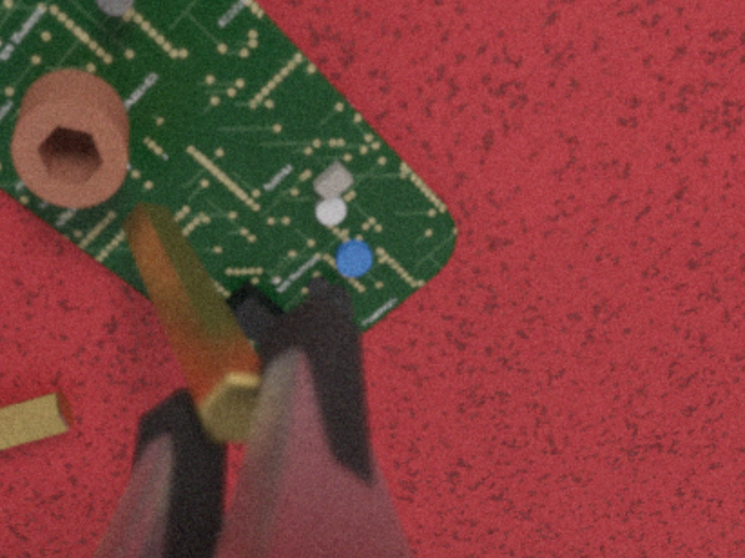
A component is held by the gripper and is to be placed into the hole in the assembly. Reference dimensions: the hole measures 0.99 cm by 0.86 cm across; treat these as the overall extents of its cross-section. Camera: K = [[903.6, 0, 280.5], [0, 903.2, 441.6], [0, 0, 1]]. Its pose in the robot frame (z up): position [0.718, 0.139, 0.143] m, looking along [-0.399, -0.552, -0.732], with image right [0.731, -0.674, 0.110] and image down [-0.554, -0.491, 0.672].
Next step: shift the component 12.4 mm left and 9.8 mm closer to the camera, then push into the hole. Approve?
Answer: Not yet. Swing the component's tail end 8° left and 12° farther from the camera, pivoting on its tip. Then make that move, and push it straight in.
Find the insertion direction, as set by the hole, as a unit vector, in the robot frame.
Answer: [0.00, 0.00, -1.00]
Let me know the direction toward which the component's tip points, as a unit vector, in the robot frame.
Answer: [-0.25, -0.01, -0.97]
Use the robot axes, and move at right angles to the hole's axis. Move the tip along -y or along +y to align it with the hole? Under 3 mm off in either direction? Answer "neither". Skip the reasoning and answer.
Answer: +y
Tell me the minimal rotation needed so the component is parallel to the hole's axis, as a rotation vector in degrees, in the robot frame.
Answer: [1, -14, 0]
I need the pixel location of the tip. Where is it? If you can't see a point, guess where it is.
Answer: (148, 227)
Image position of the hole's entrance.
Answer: (70, 156)
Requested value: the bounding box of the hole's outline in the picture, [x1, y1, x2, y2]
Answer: [38, 126, 102, 185]
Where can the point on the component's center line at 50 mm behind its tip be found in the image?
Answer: (218, 366)
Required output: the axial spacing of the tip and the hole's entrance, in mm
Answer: 1.1 mm
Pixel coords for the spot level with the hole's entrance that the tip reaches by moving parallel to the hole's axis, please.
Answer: (148, 224)
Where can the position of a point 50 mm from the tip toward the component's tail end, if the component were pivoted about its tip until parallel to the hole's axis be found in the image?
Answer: (149, 439)
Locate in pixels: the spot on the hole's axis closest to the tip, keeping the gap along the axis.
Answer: (69, 159)
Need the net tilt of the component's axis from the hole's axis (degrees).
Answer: 14°
